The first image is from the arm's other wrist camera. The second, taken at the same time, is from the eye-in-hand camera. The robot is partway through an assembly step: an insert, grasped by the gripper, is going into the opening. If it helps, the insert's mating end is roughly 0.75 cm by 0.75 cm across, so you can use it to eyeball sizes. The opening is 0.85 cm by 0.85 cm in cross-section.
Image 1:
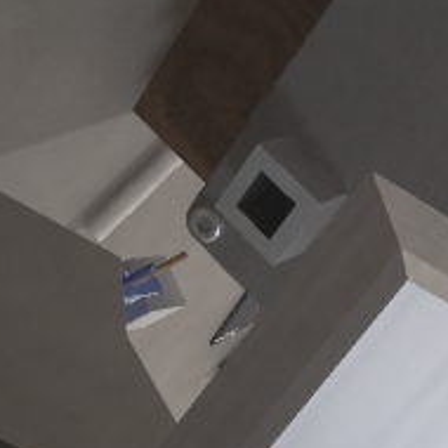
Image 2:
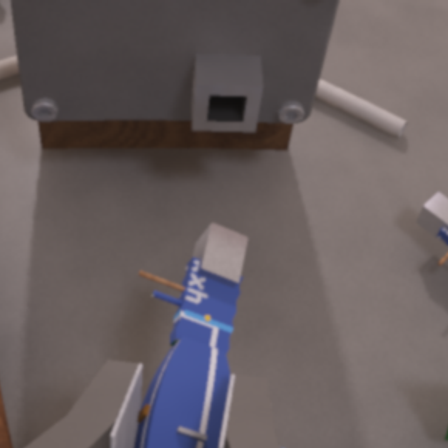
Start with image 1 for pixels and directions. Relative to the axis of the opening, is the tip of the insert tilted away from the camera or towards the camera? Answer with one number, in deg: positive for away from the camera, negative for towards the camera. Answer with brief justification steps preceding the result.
Tip at (155, 291)
10 mm back along its center line: (117, 297)
If it were straight, that would be at (110, 309)
The difference has a component of 10.4 px towards the camera
At about 5.76 px/mm, that's 10.4 / 5.76 = 1.8 mm
Its tail end leans asin(1.8 / 10) = 10° that way, so its tip points away from the camera
So: +10
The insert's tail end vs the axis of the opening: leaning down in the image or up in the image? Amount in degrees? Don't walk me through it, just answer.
7° up
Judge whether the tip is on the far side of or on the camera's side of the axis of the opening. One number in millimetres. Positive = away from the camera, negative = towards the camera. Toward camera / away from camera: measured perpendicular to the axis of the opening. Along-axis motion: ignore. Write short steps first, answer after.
Image 1: tip at (155, 291), opening at (265, 205)
Image 2: tip at (221, 238), opening at (226, 108)
Let g be the gap along the axis, d the offset away from image 1's camera, and s the offset downward in image 1
s ≈ 6.1 mm
In image 1 it looks 18.1 mm out along the axis: 0.55 g + 0.83 d - 0.02 s = 18.1
In image 2 it looks -2.1 mm across the axis (right is positive): 0.82 d + 0.57 s = -2.1
Solving: g = 43.4 mm, d = -6.8 mm
So: -6.8
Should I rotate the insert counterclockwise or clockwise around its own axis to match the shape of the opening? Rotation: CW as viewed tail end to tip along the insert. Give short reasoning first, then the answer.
Across its tip, its midline runs from (144, 266) to (166, 315)
Matched to the opening, that would run from (138, 272) to (173, 310)
So it's rolled about 20° clockwise
So: counterclockwise
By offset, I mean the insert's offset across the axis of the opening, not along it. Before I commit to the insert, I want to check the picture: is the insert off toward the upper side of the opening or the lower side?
It's off toward the lower side in the picture.
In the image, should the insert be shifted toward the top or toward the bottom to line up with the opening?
Toward the top
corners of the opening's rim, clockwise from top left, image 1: (261, 169), (296, 204), (269, 240), (235, 205)
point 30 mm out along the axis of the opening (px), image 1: (160, 243)
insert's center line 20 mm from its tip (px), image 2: (201, 330)
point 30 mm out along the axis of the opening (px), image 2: (231, 211)
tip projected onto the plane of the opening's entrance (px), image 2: (215, 81)
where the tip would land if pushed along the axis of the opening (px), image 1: (310, 226)
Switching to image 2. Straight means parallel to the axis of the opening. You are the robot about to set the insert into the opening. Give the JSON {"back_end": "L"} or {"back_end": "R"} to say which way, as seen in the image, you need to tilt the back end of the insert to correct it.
{"back_end": "R"}
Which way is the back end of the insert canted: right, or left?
It's canted left.
